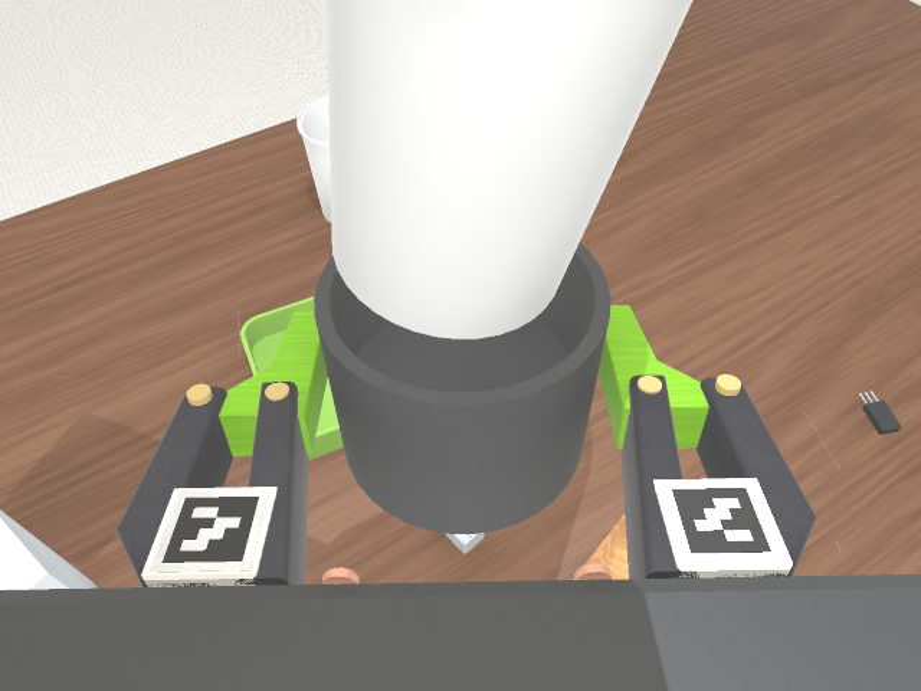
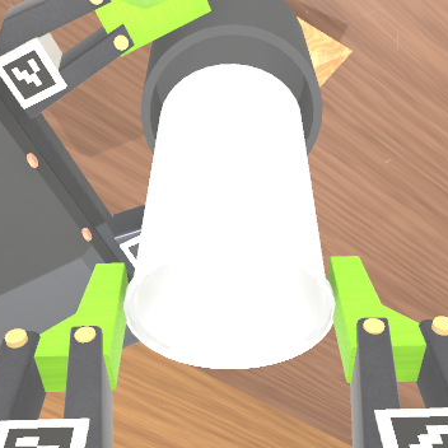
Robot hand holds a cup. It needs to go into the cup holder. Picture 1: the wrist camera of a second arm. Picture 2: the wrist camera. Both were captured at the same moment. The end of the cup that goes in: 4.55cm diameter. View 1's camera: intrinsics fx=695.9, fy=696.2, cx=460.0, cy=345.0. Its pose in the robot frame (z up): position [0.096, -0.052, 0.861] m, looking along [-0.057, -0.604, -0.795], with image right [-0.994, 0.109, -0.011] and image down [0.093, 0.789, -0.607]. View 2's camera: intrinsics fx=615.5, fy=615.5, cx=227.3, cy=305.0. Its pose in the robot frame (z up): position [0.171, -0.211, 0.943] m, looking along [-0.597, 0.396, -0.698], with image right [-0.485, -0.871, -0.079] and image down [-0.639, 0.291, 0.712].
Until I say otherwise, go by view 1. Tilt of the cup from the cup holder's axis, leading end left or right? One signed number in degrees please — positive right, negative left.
-10
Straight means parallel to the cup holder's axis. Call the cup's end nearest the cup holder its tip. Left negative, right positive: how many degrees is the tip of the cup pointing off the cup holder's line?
-10°
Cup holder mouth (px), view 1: (462, 289)
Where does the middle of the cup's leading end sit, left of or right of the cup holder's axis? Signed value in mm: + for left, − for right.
2.5
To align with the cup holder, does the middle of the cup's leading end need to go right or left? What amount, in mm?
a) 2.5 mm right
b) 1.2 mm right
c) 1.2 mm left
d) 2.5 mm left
a
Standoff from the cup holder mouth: 10.8 mm
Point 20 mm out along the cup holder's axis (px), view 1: (461, 210)
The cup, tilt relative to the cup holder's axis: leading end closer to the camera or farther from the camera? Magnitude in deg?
Farther, 6°
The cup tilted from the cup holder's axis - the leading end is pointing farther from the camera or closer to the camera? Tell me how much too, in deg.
Farther, 6°
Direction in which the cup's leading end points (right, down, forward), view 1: [-0.16, 0.60, 0.78]
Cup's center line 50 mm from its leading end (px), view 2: (229, 245)
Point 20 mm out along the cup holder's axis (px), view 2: (233, 148)
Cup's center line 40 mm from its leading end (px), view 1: (488, 61)
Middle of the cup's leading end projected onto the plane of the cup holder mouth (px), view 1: (450, 288)
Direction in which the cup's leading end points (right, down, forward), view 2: [0.01, -0.82, 0.58]
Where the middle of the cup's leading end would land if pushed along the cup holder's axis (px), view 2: (229, 111)
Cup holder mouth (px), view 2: (231, 118)
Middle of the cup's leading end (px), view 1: (449, 247)
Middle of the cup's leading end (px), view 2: (230, 127)
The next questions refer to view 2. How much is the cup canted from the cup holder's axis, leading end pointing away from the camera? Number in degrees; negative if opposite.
-11
